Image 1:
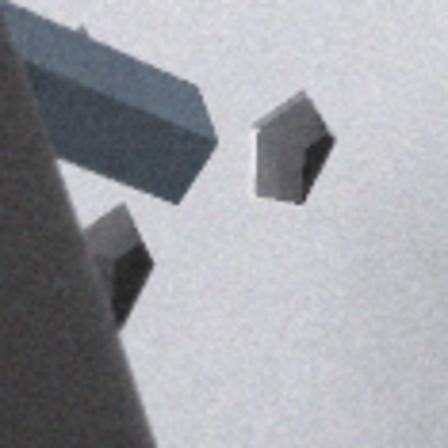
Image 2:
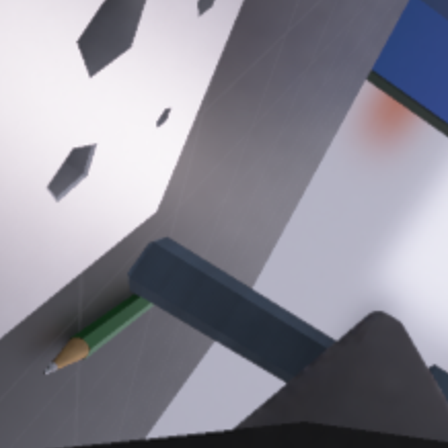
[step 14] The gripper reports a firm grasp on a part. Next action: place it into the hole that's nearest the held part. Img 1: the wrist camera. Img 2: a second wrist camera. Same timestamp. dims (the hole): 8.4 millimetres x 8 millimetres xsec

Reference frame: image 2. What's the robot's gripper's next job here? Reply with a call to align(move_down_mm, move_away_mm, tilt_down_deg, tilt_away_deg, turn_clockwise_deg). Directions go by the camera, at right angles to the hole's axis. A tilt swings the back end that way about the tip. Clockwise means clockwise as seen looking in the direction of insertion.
align(-4.7, 2.7, 0, 0, -9)
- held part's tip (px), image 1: (180, 148)
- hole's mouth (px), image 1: (287, 151)
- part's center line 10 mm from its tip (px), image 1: (70, 102)
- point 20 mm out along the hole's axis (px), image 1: (89, 66)
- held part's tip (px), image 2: (143, 260)
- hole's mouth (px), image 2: (72, 171)
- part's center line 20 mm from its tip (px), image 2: (282, 344)
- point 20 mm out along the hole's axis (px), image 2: (210, 258)
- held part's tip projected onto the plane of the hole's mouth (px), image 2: (41, 197)
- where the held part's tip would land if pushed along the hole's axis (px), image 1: (316, 204)
